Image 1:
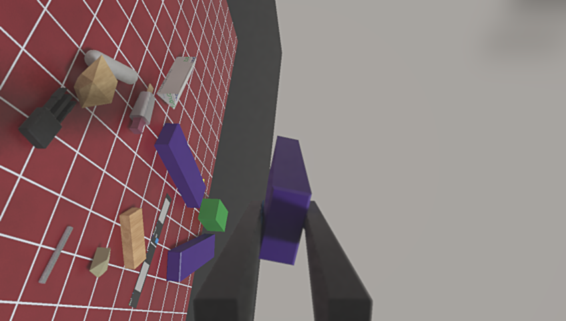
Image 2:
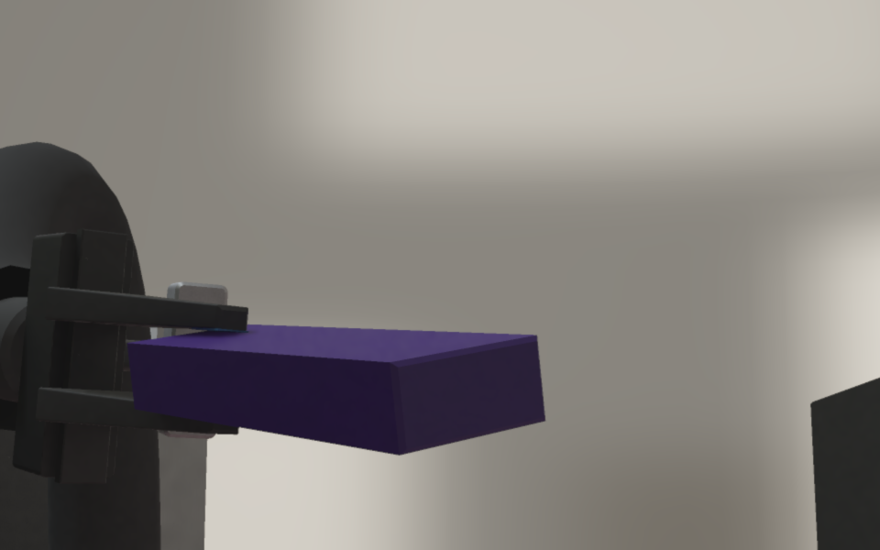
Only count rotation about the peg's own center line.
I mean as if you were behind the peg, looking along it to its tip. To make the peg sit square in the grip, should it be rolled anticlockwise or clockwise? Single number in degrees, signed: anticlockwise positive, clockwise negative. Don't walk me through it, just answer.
12
